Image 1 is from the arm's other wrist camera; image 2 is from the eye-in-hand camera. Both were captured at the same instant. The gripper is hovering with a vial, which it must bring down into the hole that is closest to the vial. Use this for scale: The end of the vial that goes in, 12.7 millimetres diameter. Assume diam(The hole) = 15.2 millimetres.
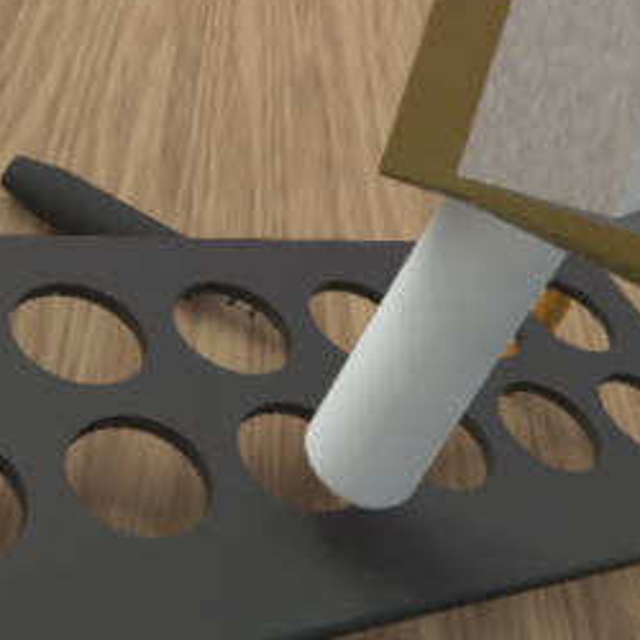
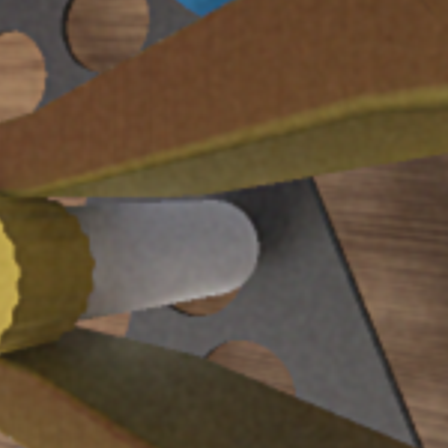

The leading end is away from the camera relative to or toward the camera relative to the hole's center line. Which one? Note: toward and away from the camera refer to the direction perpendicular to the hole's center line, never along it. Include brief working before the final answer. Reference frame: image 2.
Image 2: leading end at (216, 246), hole at (194, 264)
Image 1: leading end at (357, 464), hole at (303, 454)
Let g be the gap along the axis, d the offset away from image 2's camera, and s the offset downward in image 2
s ≈ -2.0 mm
In image 2 it looks -3.3 mm out along the axis: 0.43 g + 0.9 d + 0.01 s = -3.3
In image 1 it looks 2.0 mm out along the axis: 0.77 g + 0.52 d - 0.37 s = 2.0
Solving: g = 6.0 mm, d = -6.5 mm
Final answer: Toward
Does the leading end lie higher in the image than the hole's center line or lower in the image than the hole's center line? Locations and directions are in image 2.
Higher
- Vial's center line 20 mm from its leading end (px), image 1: (444, 323)
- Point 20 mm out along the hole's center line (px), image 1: (383, 319)
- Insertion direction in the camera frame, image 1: [-0.46, 0.81, 0.35]
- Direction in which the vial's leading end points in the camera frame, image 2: [0.59, 0.00, 0.81]
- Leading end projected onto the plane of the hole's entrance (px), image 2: (234, 244)
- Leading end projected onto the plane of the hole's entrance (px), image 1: (333, 504)
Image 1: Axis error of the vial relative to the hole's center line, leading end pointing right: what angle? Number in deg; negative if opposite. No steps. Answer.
0
